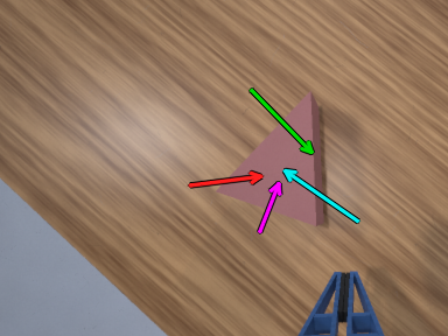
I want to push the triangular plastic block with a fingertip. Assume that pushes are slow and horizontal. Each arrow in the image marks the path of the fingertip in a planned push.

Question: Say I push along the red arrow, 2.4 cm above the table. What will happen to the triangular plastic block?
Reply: It slides, and turns counterclockwise by about 10° (seen from above).
